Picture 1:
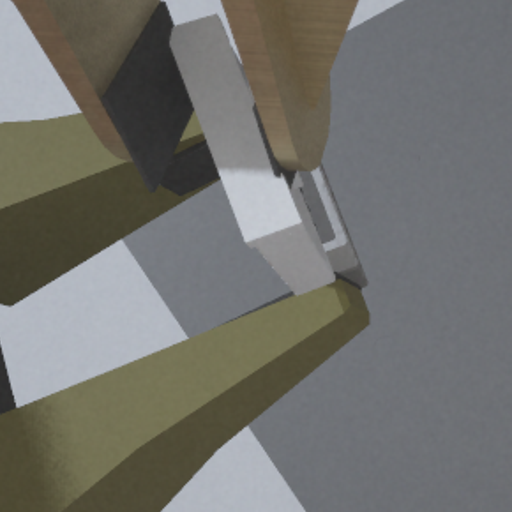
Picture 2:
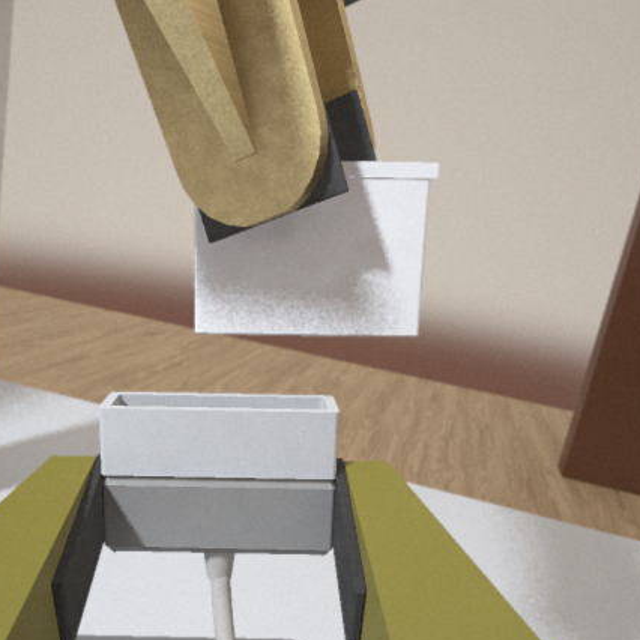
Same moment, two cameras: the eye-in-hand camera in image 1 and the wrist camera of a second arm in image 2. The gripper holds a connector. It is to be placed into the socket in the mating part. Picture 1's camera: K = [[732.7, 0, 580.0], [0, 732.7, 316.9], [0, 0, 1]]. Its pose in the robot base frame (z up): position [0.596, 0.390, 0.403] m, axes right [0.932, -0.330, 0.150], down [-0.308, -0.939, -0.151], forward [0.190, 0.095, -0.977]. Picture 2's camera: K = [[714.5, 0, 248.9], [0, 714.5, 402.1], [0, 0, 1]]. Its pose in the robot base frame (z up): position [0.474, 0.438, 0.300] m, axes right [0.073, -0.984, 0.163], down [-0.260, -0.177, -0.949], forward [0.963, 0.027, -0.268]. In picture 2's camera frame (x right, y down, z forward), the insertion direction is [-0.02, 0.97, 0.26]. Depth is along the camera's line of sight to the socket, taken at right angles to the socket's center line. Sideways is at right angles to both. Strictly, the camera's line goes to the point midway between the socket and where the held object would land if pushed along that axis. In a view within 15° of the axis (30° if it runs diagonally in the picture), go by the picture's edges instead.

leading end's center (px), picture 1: [282, 202]
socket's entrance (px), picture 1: [287, 167]
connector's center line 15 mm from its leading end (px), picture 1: [252, 156]
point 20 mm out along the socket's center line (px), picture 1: [252, 105]
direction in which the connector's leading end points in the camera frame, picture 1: [-0.10, 0.29, 0.95]
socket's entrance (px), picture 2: [220, 401]
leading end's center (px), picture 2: [305, 332]
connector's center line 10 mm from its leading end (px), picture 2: [307, 263]
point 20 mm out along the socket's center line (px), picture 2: [221, 271]
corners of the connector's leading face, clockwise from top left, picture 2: [197, 327], [408, 330], [419, 337], [194, 334]
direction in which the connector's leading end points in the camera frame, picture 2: [-0.02, 0.97, 0.26]
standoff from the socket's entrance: 11.4 mm
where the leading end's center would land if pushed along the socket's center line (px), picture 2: [302, 406]
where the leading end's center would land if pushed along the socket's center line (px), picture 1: [300, 230]
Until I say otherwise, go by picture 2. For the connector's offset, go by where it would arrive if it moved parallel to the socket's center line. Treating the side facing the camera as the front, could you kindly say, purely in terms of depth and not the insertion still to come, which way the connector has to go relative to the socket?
Toward the back
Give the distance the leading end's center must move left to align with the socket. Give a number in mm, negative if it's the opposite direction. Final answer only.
12.7
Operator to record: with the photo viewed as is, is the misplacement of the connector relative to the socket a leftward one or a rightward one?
Rightward
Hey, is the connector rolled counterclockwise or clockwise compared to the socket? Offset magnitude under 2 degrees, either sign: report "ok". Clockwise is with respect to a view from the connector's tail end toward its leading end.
ok
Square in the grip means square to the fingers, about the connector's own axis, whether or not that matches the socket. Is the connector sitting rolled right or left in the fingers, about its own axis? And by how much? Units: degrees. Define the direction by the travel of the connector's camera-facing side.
26 degrees right
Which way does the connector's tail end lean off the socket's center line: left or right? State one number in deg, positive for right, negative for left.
0
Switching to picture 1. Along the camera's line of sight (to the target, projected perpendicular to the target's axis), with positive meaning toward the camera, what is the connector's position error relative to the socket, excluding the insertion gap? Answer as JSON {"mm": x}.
{"mm": 12.2}
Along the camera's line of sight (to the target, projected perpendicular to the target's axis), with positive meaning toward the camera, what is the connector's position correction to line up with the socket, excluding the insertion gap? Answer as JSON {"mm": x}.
{"mm": -12.2}
